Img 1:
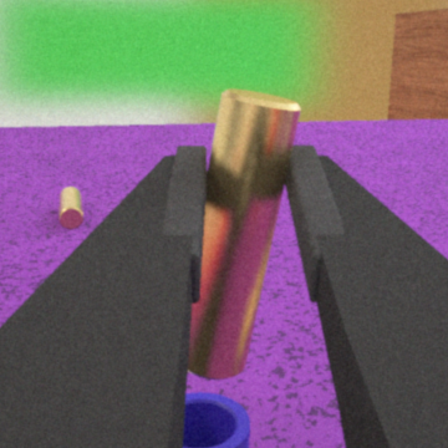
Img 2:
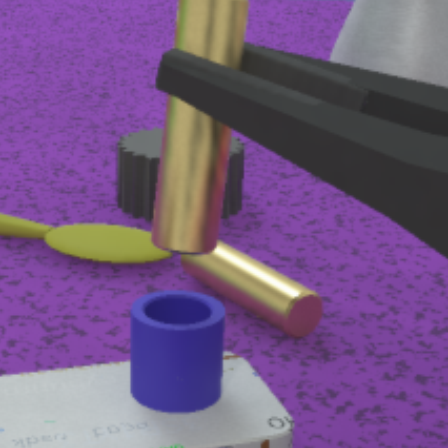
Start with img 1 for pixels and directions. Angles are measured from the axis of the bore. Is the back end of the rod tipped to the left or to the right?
right

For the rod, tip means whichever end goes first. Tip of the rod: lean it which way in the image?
Right

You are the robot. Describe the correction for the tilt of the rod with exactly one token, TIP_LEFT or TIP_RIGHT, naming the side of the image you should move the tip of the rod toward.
TIP_RIGHT

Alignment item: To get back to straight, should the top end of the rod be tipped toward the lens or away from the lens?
The top end should be tipped 2° away from the lens.

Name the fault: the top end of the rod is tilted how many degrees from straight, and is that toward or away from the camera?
2 degrees toward the camera

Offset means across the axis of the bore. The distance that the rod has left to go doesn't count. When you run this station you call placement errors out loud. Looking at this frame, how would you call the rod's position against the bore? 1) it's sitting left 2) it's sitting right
2

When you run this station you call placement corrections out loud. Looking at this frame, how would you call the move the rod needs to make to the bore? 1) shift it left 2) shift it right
1
